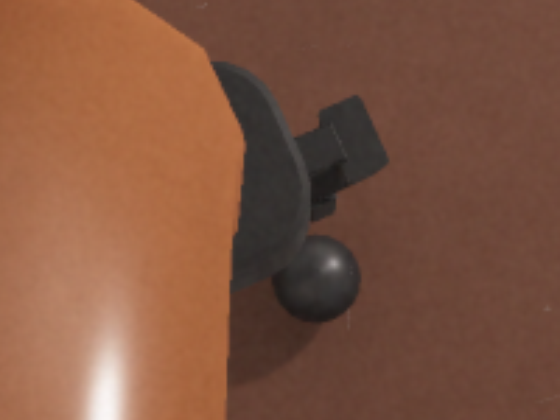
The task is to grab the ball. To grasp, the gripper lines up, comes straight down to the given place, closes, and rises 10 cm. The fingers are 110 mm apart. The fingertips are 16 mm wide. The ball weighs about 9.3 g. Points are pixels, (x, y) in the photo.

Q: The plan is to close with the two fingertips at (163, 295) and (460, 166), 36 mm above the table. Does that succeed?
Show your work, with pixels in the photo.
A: Way in: clear.
Between the pads: nothing. They close 6 mm short of it.
Answer: No
